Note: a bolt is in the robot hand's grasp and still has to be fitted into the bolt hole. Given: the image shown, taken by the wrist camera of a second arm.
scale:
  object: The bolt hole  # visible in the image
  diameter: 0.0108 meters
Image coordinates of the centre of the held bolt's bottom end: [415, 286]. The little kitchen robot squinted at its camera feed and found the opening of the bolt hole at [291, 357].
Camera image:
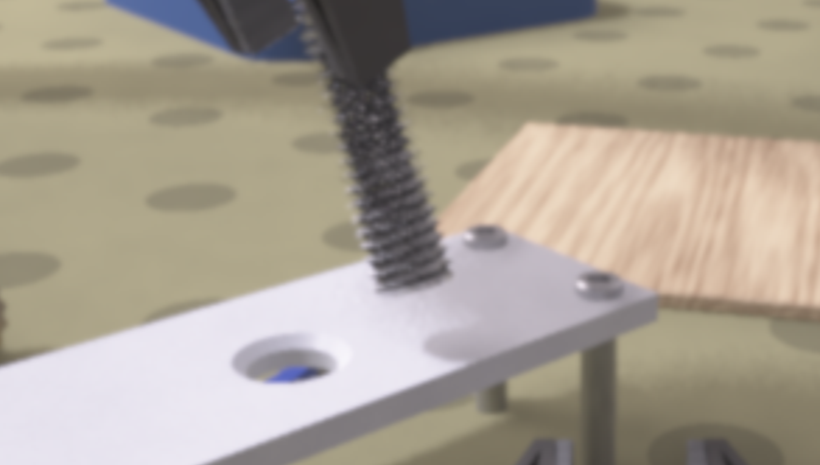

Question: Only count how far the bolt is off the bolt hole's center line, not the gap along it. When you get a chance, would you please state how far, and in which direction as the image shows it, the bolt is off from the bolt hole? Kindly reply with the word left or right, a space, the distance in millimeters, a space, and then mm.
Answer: right 14.8 mm

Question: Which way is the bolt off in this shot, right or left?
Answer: It's off to the right.
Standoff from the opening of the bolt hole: 0.78 cm
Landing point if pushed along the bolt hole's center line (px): [419, 347]
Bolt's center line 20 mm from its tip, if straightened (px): [403, 115]

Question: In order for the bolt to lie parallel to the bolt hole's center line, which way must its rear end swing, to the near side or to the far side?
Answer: Near side

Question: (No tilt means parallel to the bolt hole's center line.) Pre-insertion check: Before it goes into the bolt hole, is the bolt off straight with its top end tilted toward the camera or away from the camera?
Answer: Its top end is tilted 15° away from the camera.

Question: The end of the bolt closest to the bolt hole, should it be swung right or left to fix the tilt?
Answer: It should be swung left.

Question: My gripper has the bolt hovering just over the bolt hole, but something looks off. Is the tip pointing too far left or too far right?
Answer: Too far right.
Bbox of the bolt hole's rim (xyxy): [244, 337, 338, 378]
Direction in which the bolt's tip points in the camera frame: [0.23, 0.94, 0.25]
